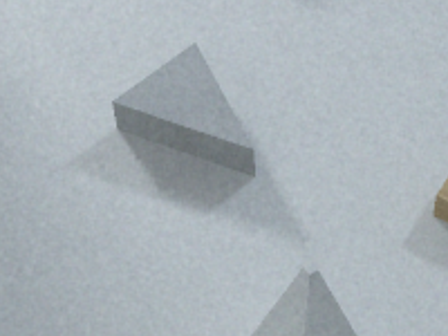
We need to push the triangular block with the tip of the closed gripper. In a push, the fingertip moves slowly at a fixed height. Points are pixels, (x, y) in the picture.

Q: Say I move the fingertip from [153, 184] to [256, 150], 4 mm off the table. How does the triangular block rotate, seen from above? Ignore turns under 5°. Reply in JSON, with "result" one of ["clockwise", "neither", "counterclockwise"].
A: {"result": "counterclockwise"}
